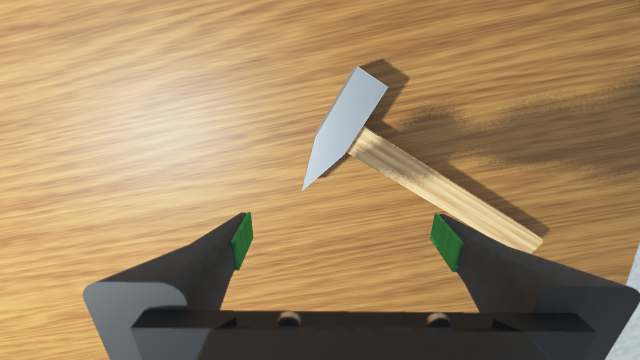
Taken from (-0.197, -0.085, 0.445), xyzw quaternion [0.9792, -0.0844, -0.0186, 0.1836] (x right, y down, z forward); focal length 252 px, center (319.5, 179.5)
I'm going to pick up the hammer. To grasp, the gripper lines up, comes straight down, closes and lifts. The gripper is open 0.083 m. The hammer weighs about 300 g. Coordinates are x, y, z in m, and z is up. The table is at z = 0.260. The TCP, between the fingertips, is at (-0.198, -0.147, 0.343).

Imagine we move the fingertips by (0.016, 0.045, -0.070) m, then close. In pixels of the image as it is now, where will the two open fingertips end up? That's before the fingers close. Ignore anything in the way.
(284, 106) and (411, 107)

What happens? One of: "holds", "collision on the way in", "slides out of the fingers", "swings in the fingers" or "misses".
holds

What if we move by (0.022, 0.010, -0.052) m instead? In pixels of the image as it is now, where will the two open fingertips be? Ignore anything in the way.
(302, 162) and (433, 163)

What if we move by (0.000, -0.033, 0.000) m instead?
(269, 280) and (432, 281)
